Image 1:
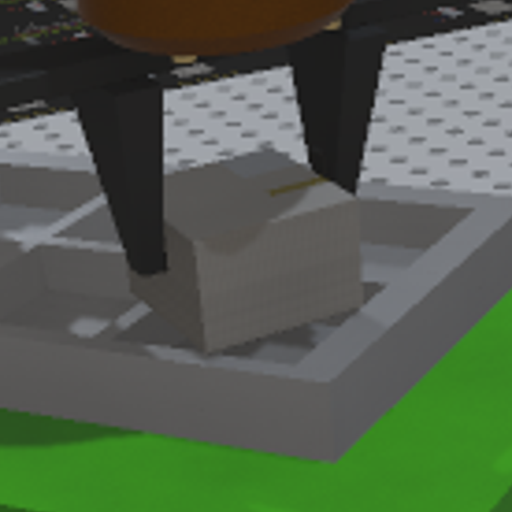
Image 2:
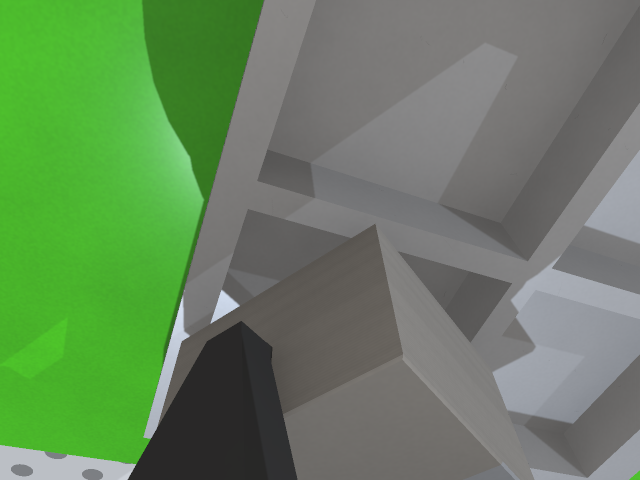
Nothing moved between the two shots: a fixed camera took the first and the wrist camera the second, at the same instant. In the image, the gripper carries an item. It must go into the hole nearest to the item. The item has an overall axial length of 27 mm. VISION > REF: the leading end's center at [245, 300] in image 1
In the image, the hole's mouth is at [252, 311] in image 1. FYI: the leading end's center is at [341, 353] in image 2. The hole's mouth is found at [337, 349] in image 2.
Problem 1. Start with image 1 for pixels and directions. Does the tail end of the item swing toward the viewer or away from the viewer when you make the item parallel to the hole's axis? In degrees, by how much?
away, 2.4°
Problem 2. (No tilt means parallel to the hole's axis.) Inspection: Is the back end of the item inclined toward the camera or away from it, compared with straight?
The back end is inclined 2.4° toward the camera.
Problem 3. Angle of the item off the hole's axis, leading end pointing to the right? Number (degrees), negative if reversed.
-0.7
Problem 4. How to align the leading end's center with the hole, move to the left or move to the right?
right
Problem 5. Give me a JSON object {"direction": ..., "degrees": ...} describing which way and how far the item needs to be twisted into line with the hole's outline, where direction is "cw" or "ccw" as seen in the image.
{"direction": "ccw", "degrees": 33.5}
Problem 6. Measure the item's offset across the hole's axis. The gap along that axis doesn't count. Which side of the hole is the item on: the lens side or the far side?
the far side
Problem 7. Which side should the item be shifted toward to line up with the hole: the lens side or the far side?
the lens side
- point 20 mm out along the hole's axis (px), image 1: [243, 230]
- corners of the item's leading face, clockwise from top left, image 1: [130, 293], [280, 251], [363, 307], [206, 355]
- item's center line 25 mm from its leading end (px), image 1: [235, 200]
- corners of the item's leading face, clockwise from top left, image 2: [182, 339], [375, 222], [490, 366], [318, 446]
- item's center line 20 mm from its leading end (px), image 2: [349, 452]
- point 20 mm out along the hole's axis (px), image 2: [348, 442]
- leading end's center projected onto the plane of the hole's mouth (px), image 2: [340, 343]
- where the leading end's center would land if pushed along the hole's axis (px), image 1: [246, 310]
